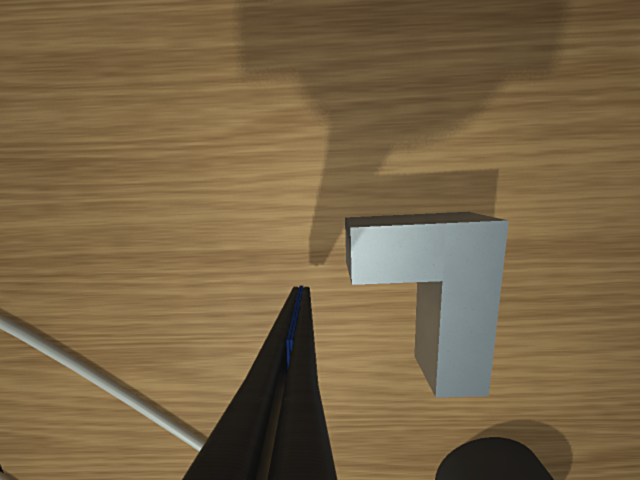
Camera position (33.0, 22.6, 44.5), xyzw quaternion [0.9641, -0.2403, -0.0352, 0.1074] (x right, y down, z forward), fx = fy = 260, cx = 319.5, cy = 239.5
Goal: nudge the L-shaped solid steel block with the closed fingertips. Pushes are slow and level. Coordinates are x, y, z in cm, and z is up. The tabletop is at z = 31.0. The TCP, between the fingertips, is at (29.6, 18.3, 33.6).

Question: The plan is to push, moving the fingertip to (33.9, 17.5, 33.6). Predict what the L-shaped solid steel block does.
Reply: It slides, and turns clockwise by about 15° (seen from above).

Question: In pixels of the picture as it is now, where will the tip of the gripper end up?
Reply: (394, 274)

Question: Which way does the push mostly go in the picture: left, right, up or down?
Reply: right

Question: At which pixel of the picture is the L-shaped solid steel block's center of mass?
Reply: (433, 284)

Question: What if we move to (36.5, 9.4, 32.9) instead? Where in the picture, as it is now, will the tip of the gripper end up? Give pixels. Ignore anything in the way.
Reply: (504, 379)

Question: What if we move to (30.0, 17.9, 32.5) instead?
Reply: (314, 294)

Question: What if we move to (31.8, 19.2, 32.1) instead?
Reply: (334, 254)

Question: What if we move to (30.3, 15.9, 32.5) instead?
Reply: (338, 324)
